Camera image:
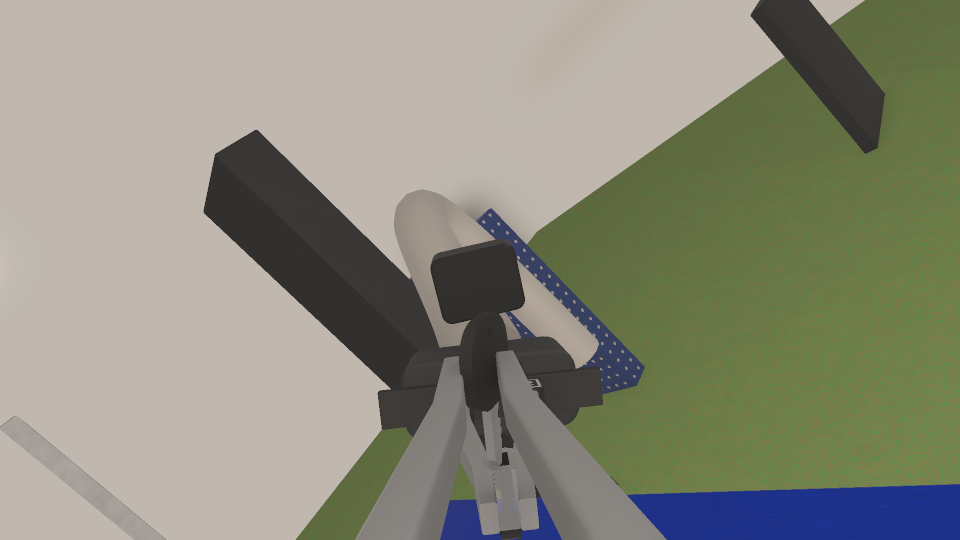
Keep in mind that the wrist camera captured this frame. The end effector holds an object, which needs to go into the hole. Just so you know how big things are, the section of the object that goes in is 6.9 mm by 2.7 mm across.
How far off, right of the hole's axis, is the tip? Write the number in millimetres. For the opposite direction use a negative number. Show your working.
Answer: Tip at (496, 463), hole at (503, 458)
Gap along the axis ≈ 0.2 mm
Pushed straight in, it lands at (496, 463)
Its miss has a component of 6.8 px left
Scale that way ≈ 3.31 px/mm
Offset = 6.8 / 3.31 = 2.1 mm
=> -2.1

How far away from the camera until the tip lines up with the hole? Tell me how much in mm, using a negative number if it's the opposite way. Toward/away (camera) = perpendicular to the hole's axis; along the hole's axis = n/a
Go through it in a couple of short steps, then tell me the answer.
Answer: Tip at (496, 463), hole at (503, 458)
Gap along the axis ≈ 0.2 mm
Pushed straight in, it lands at (496, 463)
Its miss has a component of 4.3 px closer to the camera
Scale that way ≈ 1.8 px/mm
Offset = 4.3 / 1.8 = 2.4 mm
=> 2.4

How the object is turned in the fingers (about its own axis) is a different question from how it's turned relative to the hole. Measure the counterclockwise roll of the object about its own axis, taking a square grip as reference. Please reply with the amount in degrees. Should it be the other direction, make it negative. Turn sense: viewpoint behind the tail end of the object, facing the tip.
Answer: -26

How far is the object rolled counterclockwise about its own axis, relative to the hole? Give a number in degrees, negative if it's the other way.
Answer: -26

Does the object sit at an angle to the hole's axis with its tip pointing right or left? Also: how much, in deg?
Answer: 0 degrees

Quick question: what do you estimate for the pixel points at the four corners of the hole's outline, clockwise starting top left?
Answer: (496, 453), (507, 451), (509, 465), (498, 466)

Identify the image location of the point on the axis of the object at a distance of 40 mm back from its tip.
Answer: (483, 336)

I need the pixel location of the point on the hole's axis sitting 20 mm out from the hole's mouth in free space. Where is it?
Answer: (496, 397)

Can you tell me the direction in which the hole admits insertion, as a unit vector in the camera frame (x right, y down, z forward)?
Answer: [0.10, 0.98, 0.19]

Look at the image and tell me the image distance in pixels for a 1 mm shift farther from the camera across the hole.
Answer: 1.8

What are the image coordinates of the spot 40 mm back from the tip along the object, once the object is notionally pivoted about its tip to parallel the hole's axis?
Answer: (483, 336)

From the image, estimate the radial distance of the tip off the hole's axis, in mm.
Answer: 3.1 mm
